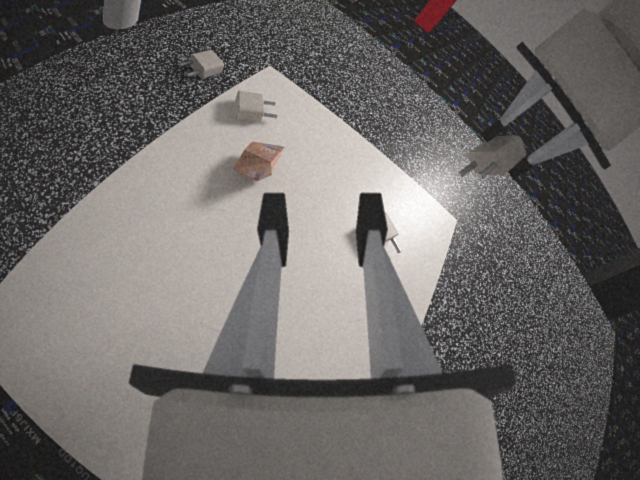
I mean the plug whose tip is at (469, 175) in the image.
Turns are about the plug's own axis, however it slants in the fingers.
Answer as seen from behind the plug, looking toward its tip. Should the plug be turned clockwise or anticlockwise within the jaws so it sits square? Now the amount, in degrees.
24° clockwise
